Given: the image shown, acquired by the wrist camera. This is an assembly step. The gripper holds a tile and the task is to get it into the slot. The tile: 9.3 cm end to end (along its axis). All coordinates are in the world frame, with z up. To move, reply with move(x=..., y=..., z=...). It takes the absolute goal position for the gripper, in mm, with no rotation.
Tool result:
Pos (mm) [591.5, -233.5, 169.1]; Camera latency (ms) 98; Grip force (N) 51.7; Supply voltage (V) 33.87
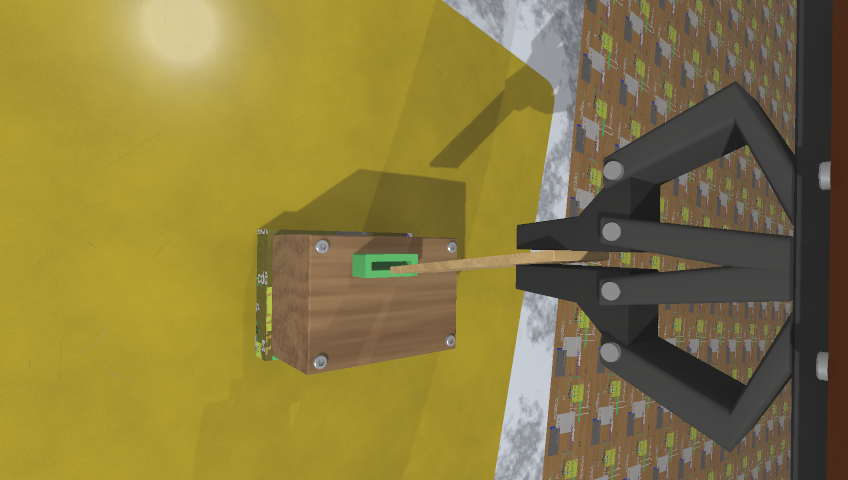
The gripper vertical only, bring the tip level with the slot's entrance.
move(x=591.5, y=-233.5, z=147.6)
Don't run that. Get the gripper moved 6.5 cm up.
move(x=591.5, y=-233.5, z=234.1)
